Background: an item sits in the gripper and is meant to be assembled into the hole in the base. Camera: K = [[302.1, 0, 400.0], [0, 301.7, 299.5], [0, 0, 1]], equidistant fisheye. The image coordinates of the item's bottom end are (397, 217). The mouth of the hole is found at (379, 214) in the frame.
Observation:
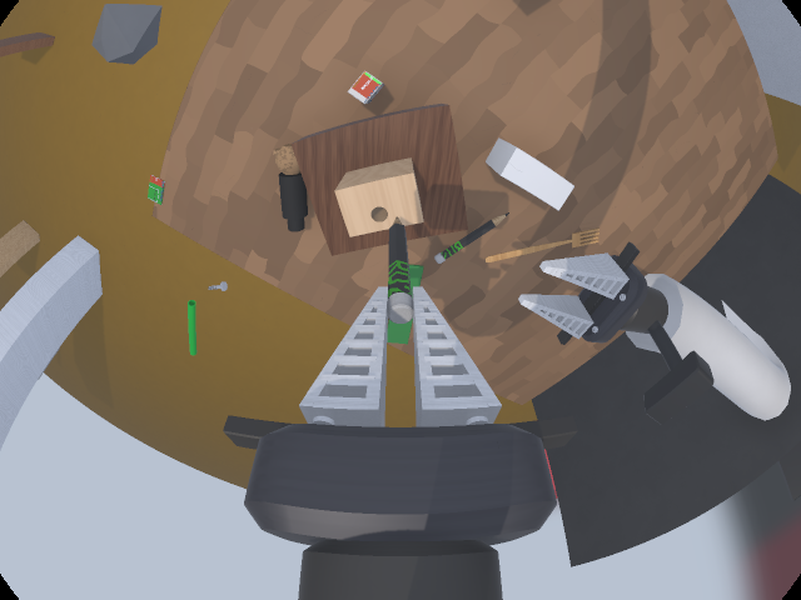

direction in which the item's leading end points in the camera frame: [-0.02, -0.63, 0.77]

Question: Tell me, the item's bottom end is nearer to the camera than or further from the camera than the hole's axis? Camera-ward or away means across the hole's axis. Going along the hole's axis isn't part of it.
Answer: nearer

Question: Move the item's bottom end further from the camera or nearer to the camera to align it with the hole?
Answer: further

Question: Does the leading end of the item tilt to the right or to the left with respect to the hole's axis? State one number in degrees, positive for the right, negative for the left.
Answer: -1.4

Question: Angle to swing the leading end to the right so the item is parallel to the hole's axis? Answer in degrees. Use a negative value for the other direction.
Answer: 1.4
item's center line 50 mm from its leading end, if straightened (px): (396, 257)
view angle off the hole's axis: 22.8°
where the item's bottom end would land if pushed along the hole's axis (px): (397, 211)
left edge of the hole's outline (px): (371, 213)
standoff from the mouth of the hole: 9.4 mm
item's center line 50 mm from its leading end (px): (398, 258)
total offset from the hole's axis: 12.0 mm
